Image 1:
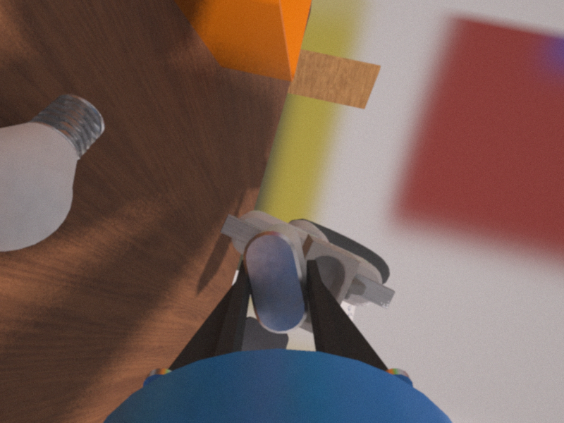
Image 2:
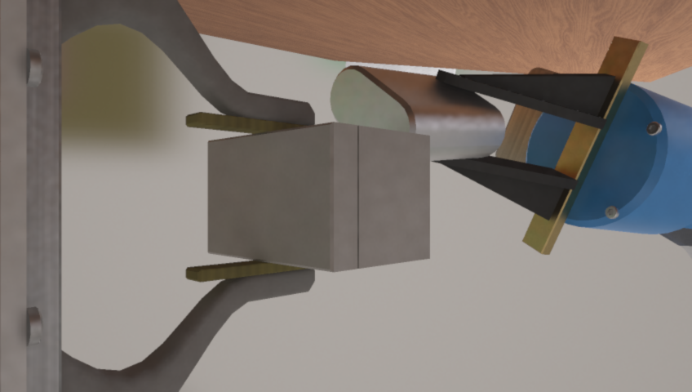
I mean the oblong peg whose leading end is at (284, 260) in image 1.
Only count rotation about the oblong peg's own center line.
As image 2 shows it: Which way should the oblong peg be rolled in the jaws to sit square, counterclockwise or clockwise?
counterclockwise
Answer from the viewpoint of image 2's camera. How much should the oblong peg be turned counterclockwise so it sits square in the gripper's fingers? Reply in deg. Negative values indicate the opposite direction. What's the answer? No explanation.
13
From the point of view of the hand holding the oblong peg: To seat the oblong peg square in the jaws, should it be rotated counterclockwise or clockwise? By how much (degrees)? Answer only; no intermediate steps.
13° clockwise
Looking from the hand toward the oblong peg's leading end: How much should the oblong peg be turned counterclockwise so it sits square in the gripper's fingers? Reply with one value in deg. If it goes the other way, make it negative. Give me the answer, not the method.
-13
